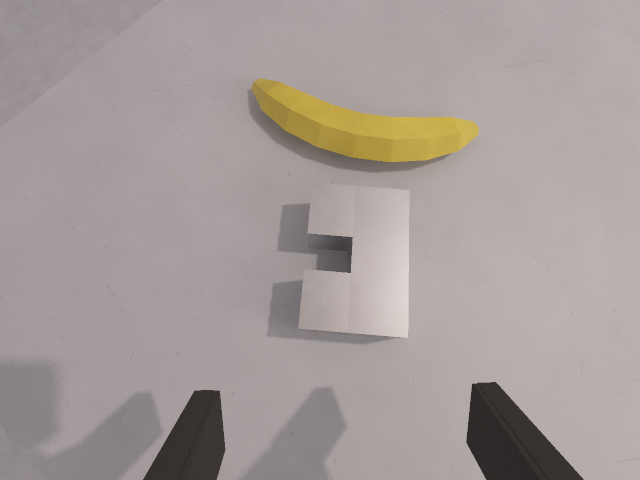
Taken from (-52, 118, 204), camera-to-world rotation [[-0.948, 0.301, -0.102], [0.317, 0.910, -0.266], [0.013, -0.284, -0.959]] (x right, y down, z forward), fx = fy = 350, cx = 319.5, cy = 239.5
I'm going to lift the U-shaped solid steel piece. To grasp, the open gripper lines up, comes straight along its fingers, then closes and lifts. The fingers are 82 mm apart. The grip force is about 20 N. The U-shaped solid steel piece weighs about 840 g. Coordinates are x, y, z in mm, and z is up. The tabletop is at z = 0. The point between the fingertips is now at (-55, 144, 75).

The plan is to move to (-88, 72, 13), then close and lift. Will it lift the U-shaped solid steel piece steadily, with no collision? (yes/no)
yes

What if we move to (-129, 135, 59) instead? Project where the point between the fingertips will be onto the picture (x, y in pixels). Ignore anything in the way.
(507, 322)
